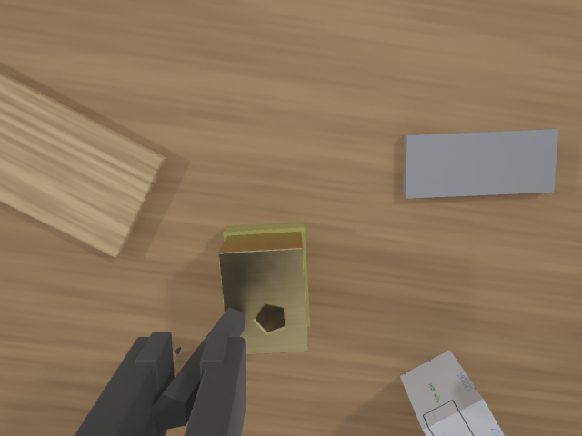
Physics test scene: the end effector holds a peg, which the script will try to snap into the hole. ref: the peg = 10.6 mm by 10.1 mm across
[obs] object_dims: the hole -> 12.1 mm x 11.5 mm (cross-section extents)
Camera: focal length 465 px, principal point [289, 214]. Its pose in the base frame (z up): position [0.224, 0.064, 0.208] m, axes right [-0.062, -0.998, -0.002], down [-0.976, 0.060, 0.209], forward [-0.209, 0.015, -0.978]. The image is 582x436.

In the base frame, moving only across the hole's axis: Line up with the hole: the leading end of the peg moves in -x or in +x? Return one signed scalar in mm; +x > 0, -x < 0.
-0.9
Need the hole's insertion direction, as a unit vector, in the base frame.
[0.00, 0.00, -1.00]
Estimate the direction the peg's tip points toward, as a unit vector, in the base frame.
[-0.02, -0.16, -0.99]
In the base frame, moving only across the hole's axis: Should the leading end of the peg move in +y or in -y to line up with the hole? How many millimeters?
-y, 14.7 mm
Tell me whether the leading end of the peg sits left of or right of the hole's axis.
left
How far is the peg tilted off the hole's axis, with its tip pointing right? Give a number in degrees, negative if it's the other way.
9.5
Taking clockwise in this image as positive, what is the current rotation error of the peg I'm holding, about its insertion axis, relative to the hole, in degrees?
+3.5°
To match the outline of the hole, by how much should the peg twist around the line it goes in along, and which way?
Anticlockwise, 3.5°.
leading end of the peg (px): [233, 320]
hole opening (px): [271, 319]
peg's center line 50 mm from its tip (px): [183, 391]
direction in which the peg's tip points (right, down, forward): [0.17, -0.19, 0.97]
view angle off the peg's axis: 29.0°
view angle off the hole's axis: 24.8°
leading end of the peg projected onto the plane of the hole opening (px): [233, 318]
